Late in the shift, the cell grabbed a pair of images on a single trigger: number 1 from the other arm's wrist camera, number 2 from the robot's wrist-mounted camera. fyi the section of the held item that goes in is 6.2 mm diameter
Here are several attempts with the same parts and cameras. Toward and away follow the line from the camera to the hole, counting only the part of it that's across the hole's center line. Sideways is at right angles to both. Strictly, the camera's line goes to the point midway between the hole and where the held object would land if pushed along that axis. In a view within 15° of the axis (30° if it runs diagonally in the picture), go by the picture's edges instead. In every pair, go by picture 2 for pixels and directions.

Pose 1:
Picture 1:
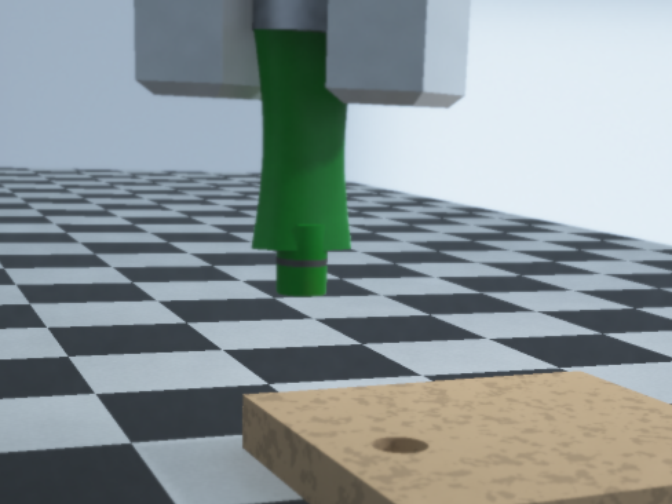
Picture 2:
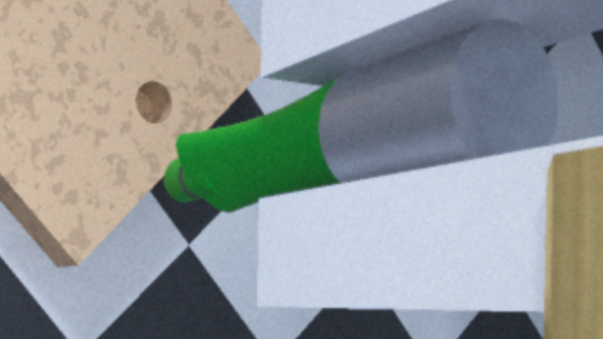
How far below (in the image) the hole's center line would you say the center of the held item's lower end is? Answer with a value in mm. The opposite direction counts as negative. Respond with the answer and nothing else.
12
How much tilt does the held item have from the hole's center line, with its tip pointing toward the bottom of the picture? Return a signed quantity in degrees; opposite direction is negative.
0.0
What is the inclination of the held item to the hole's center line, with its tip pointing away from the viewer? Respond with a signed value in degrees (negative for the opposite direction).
0.0
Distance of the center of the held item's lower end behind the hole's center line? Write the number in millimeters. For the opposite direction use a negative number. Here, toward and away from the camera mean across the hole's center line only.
-11
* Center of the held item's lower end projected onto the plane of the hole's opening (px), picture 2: [121, 195]
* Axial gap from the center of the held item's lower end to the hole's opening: 16 mm

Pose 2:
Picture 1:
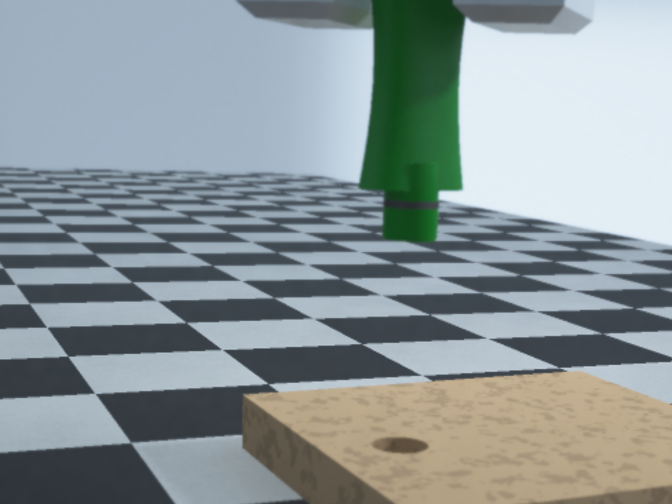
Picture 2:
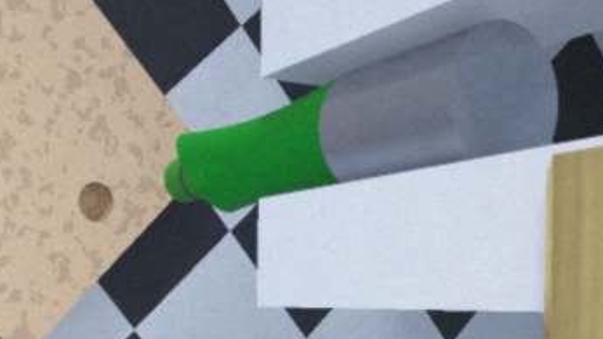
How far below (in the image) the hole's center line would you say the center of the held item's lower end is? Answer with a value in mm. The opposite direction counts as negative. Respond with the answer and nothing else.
0
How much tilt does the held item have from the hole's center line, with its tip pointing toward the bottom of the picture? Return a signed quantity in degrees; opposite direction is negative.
0.0
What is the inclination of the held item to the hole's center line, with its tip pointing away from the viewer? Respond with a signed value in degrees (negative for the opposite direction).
0.0
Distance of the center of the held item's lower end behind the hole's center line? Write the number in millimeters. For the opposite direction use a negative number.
0
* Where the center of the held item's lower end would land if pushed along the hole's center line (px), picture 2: [96, 201]
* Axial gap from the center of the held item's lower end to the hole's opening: 24 mm

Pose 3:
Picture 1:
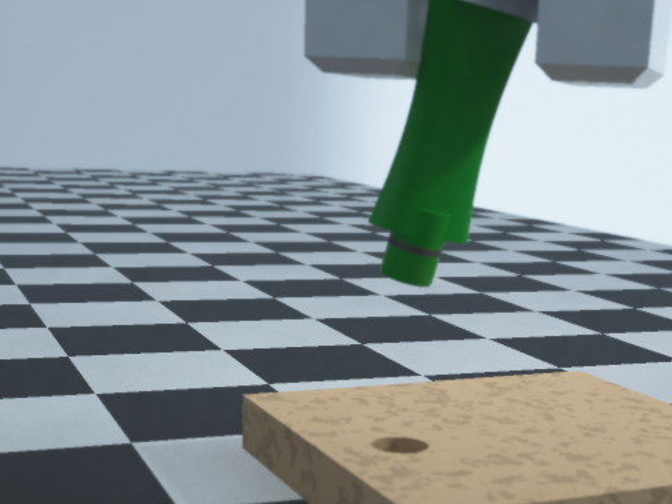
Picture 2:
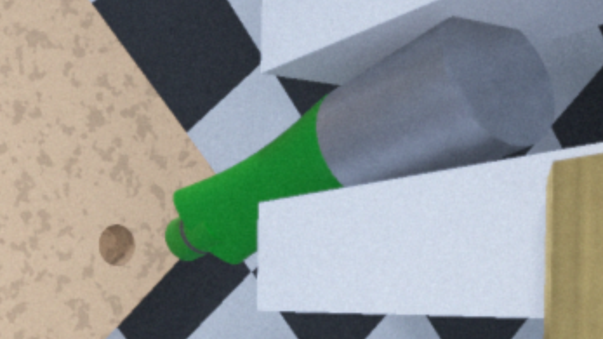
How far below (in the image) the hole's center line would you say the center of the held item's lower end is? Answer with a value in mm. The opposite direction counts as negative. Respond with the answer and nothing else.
0
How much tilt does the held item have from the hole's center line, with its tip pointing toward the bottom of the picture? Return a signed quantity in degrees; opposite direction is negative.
13.6
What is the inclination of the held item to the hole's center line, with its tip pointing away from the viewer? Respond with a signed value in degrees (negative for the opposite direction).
-2.2
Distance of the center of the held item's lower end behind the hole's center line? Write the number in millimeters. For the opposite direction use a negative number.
-1
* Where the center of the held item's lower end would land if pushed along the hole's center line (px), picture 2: [110, 248]
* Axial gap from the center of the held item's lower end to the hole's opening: 20 mm
